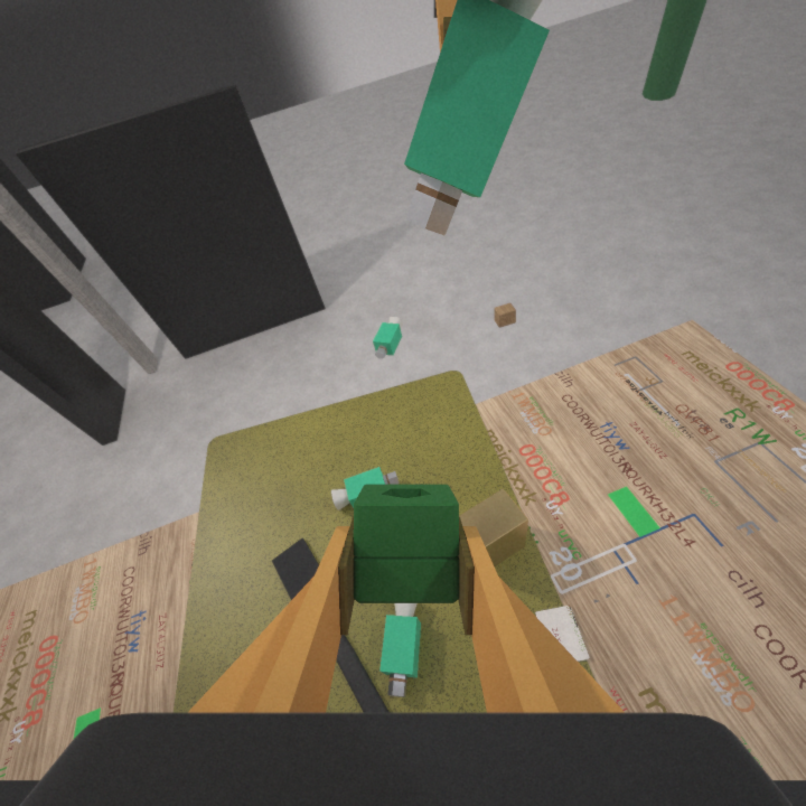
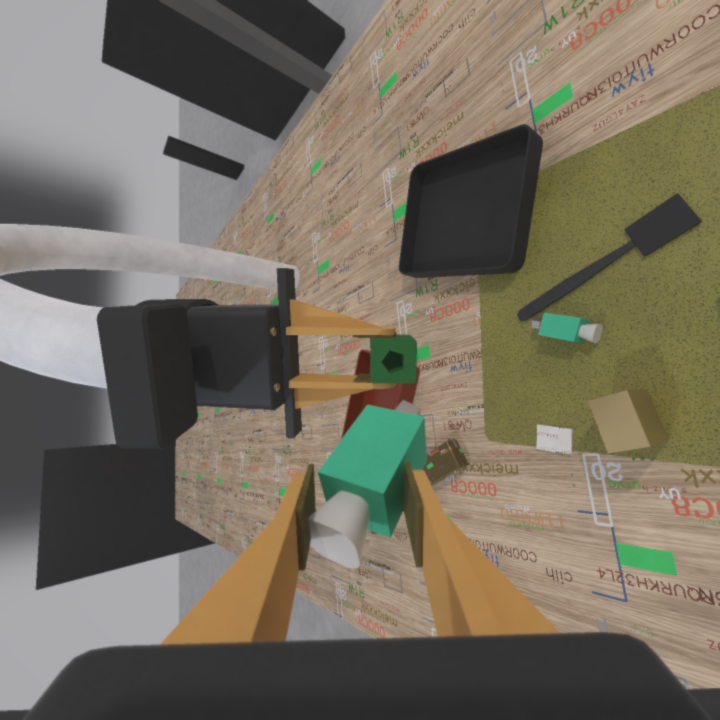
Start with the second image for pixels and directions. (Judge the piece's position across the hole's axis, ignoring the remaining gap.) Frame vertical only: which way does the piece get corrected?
Toward the top
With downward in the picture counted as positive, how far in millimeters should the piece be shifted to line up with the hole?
-5.2 mm
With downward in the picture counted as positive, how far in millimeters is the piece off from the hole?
+5.2 mm
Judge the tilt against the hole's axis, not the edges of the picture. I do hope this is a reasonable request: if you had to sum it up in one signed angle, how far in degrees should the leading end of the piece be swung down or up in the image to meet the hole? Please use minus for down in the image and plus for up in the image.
-21°
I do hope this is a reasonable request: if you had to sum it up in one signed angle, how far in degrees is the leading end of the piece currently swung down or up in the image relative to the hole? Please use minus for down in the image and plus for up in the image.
+21°
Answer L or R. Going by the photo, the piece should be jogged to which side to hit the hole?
L
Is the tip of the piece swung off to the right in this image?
Yes.
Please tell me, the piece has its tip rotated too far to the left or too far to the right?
Too far to the right.
